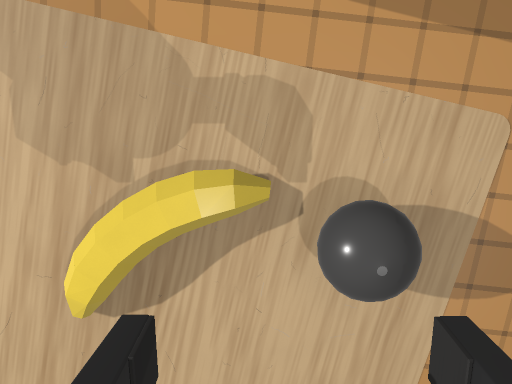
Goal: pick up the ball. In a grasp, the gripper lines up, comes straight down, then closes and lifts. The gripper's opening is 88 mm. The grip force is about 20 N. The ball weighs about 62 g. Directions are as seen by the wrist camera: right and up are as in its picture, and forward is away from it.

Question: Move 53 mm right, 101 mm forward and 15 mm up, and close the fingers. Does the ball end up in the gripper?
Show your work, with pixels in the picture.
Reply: Open fingertips: [293, 253] and [448, 253]
Their height above the table: 34 mm
Way in: clear.
The fingers overlap it by 24 mm from their tips.
Width at the pads: 56 mm
Once gripped, the pads press on it about 10° from head-on.
Weight: about 62 g
Center of mass: [367, 250], 1 mm horizontally from the middle of where it's gripped
The pads can hold that.
Answer: Yes
